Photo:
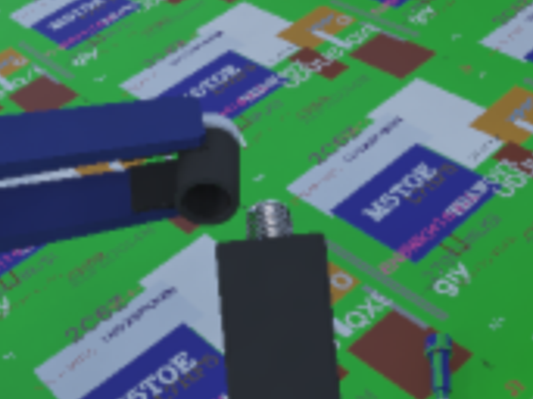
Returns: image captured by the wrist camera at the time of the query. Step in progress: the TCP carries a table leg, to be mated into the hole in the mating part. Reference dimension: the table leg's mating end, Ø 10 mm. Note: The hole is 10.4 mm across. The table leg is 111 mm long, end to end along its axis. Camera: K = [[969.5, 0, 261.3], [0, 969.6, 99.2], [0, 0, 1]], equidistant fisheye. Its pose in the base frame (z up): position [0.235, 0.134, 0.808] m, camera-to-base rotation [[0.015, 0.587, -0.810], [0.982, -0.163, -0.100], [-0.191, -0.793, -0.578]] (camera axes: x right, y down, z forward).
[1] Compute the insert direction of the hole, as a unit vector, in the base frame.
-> [-1.00, 0.00, 0.01]

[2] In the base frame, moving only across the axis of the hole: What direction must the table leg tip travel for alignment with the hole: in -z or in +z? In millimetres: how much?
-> -z, 0.7 mm

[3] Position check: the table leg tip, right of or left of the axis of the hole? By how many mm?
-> Right, 13.3 mm

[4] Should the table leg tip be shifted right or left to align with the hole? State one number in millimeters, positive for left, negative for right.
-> 13.3

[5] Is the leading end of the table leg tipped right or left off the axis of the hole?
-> Left

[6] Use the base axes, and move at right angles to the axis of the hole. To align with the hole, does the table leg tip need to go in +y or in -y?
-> -y

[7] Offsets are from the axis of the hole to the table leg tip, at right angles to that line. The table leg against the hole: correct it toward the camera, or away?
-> away

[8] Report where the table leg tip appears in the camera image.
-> [268, 216]

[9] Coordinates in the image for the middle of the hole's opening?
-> [207, 202]

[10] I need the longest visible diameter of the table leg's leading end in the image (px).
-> 45 px

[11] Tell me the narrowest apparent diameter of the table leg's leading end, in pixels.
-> 32 px

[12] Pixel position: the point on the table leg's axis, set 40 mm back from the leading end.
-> [281, 363]

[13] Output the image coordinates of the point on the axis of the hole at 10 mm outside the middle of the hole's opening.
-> [206, 234]

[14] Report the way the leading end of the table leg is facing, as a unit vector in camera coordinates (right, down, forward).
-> [-0.06, -0.59, 0.81]

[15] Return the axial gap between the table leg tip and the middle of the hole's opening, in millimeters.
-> 8.0 mm

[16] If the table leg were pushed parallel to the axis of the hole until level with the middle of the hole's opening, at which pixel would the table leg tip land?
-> [267, 191]

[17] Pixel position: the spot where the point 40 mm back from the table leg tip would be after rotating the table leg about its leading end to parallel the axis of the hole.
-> [273, 364]

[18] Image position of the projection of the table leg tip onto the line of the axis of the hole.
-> [206, 227]

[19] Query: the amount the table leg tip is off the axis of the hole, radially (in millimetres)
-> 13.8 mm
